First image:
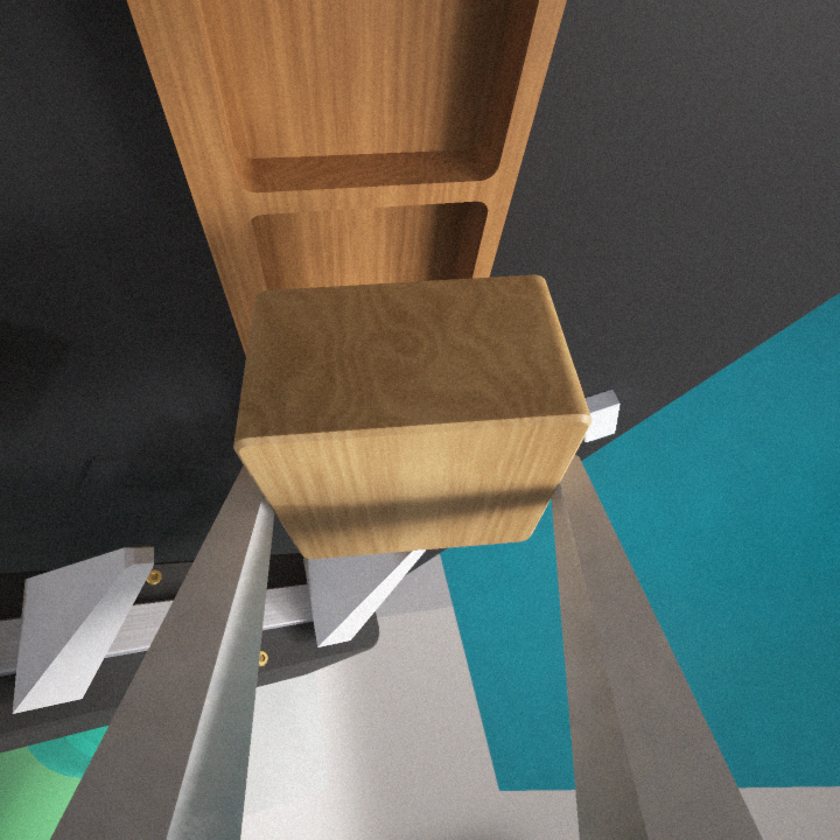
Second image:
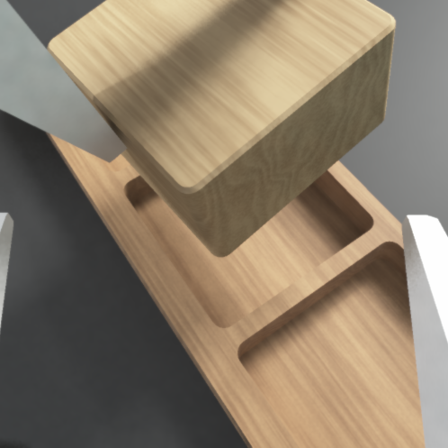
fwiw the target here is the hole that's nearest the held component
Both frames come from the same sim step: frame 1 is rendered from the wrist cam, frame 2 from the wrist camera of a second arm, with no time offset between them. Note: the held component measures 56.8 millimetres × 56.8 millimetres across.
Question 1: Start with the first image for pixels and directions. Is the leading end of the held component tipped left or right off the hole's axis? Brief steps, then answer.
Leading end at (405, 373)
30 mm back along its center line: (415, 487)
If it were straight, that would be at (435, 487)
The difference has a component of 19.3 px left
At about 4.83 px/mm, that's 19.3 / 4.83 = 4.0 mm
Its back end leans asin(4.0 / 30) = 8° that way, so its leading end points right
=> Right
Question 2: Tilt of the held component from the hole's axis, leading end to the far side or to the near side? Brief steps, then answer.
If it were straight, the held component would be seen about 55° from end-on
It's seen about 51° from end-on
Its back end leans 55 - 51 = 4° to the near side, so its leading end points to the far side
=> Far side
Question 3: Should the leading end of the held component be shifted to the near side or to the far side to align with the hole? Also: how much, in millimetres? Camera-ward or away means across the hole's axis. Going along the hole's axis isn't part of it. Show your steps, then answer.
The first image: leading end at (405, 373), hole at (372, 298)
The second image: leading end at (234, 122), hole at (244, 204)
Let g be the gap along the axis, d the offset away from the first image's camera, and s the offset to the right in the first image
s ≈ 3.4 mm
In the first image it looks 18.6 mm out along the axis: 0.72 g + 0.69 d - 0.01 s = 18.6
In the second image it looks 22.1 mm out along the axis: 0.49 g - 0.6 d + 0.63 s = 22.1
Solving: g = 32.4 mm, d = -6.8 mm
=> Far side, 6.8 mm
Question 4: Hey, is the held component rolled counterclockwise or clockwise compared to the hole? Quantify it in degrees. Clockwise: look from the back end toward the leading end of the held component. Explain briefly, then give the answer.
Across its leading end, its midline runs from (289, 380) to (519, 365)
Matched to the hole, that would run from (287, 374) to (517, 371)
So it's rolled about 5° counterclockwise
=> Counterclockwise, 5 deg
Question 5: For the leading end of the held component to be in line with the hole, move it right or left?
Left
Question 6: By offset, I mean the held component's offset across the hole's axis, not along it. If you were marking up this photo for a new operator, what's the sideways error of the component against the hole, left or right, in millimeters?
Right, 3.4 mm
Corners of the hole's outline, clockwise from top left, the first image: (244, 215), (491, 200), (454, 351), (282, 372)
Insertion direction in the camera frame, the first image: [-0.23, -0.84, 0.49]
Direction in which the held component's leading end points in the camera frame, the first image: [-0.09, -0.83, 0.55]
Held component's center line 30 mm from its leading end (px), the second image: (212, 45)
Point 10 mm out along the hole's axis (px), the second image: (244, 187)
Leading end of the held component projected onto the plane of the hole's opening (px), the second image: (236, 185)
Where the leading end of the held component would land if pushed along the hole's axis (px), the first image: (380, 278)
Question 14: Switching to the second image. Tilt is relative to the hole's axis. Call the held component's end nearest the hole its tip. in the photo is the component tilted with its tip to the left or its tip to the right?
right
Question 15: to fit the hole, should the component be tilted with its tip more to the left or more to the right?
left
